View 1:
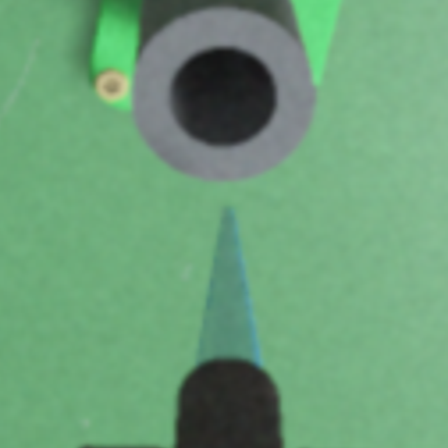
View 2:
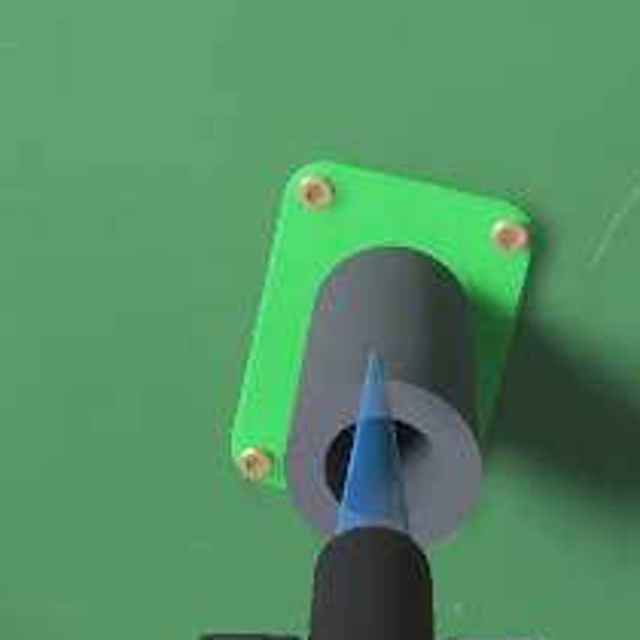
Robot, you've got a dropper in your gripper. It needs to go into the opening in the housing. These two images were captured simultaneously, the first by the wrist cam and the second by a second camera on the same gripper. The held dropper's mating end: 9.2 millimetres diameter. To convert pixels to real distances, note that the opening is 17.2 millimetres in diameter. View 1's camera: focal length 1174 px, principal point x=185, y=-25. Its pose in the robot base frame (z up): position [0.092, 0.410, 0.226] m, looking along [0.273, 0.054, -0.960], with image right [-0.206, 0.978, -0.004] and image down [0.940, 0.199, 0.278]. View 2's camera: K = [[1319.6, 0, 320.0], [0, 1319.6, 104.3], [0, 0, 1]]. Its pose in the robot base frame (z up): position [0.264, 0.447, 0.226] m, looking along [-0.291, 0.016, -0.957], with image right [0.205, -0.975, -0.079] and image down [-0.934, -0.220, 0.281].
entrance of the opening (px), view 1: x=223, y=97
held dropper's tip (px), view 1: x=228, y=210
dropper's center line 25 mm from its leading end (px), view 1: x=228, y=293
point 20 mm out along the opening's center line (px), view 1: x=226, y=151
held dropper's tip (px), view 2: x=376, y=357
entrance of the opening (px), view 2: x=381, y=469
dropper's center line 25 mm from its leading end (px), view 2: x=375, y=452
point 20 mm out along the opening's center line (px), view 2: x=376, y=551
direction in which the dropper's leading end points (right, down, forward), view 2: [0.05, -0.29, 0.96]
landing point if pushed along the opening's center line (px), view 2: x=377, y=352
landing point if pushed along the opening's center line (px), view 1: x=227, y=206

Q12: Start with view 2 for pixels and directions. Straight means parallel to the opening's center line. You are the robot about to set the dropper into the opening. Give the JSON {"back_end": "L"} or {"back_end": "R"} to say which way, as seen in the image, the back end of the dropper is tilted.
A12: {"back_end": "R"}

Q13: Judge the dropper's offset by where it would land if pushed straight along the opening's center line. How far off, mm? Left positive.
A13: 2 mm

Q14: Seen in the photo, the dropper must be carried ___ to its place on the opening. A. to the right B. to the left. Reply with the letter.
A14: A

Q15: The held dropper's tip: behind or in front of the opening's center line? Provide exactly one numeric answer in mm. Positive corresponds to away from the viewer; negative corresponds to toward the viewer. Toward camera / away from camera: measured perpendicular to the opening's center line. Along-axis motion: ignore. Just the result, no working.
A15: -19

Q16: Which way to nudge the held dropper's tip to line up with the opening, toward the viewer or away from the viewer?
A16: away

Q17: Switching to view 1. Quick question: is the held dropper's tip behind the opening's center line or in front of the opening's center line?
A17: behind

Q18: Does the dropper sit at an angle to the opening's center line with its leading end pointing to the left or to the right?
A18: right
